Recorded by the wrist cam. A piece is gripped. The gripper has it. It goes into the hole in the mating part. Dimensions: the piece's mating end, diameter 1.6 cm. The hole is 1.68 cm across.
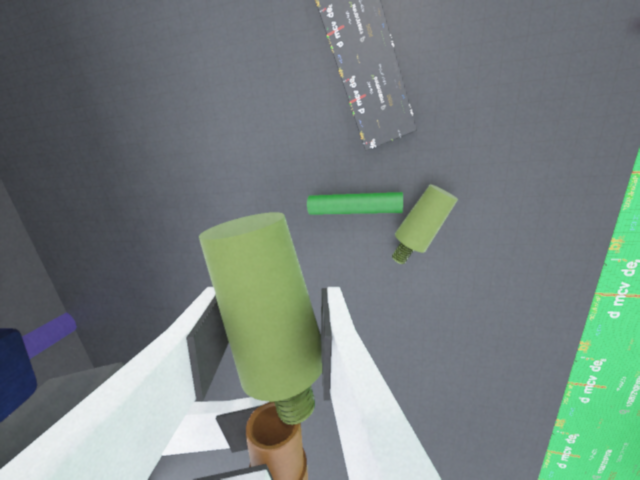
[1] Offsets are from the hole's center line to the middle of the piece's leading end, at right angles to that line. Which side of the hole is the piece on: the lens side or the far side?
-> the far side
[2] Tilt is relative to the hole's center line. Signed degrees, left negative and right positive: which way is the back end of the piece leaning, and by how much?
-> -9.5°
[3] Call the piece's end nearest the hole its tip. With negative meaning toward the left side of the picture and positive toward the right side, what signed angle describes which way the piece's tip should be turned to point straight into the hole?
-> -9.5°
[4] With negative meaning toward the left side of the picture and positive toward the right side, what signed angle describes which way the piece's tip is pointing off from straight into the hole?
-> +9.5°
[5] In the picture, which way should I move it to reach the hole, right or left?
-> left
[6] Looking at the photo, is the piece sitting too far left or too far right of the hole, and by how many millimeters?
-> Too far right, 9.9 mm
